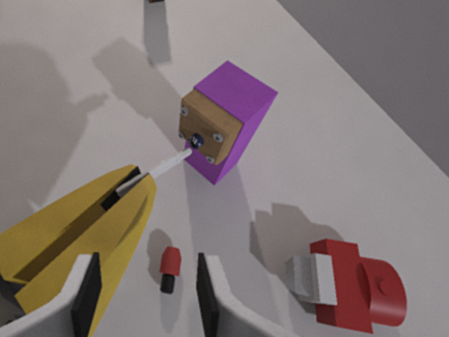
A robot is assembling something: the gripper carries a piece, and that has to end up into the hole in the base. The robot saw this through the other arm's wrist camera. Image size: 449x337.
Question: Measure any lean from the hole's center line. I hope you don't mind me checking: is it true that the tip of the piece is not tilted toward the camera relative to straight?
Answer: No

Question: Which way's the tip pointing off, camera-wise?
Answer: Toward the camera.

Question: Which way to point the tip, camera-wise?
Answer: Away from the camera.

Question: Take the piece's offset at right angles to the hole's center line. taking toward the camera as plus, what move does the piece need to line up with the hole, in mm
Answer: -6 mm

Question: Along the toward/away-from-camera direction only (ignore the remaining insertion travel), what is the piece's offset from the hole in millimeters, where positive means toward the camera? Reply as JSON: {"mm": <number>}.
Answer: {"mm": 6}

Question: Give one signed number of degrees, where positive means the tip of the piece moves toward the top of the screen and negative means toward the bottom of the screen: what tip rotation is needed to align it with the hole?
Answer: 9
